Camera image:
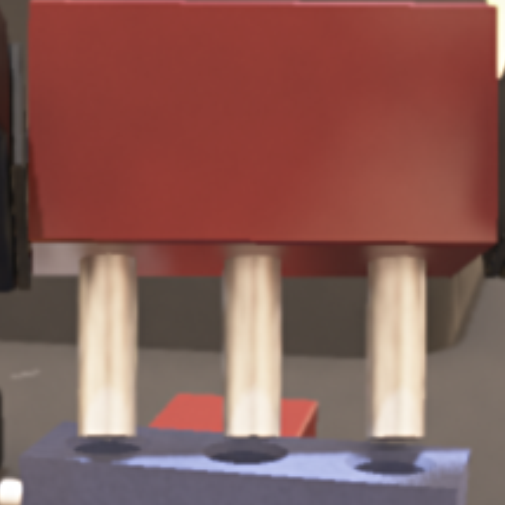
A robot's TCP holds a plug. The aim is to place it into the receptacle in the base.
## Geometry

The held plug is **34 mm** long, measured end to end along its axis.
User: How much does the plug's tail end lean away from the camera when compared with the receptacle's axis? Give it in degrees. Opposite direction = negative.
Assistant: 21

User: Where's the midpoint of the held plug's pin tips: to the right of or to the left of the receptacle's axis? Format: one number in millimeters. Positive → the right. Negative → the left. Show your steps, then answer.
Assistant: Leading end at [251, 437], receptacle at [244, 452]
Gap along the axis ≈ 1.3 mm
Pushed straight in, it lands at [250, 452]
Its miss has a component of 6.2 px to the right
Scale that way ≈ 12.04 px/mm
Offset = 6.2 / 12.04 = 0.5 mm
Answer: 0.5

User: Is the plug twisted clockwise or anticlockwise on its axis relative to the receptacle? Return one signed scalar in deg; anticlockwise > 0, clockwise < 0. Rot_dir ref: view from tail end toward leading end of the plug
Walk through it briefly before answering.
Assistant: Across its leading end, its midline runs from [81, 436] to [420, 438]
Matched to the receptacle, that would run from [88, 441] to [425, 432]
So it's rolled about 19° anticlockwise
Answer: 19

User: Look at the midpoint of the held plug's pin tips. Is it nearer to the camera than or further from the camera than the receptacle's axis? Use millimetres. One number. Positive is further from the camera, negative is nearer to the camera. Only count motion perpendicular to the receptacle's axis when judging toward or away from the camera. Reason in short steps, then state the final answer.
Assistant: Leading end at [251, 437], receptacle at [244, 452]
Gap along the axis ≈ 1.3 mm
Pushed straight in, it lands at [250, 452]
Its miss has a component of 0.1 px nearer to the camera
Scale that way ≈ 3.26 px/mm
Offset = 0.1 / 3.26 = 0.0 mm
Answer: 0.0

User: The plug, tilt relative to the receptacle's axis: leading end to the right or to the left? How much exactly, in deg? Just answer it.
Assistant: right, 1°
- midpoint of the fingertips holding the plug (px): [252, 227]
